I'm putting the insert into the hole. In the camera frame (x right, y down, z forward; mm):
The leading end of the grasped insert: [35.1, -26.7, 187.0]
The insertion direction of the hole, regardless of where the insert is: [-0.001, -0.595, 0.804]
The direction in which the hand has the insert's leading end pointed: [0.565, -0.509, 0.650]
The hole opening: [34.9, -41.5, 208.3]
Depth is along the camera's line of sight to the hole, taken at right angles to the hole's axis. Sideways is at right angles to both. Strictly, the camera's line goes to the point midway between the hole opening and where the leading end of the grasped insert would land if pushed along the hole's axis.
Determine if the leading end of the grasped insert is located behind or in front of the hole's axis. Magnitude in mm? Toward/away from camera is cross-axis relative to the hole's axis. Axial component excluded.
In front, 0.7 mm

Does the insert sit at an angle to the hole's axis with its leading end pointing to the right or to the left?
Right

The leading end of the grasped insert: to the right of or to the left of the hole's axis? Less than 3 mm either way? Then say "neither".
neither
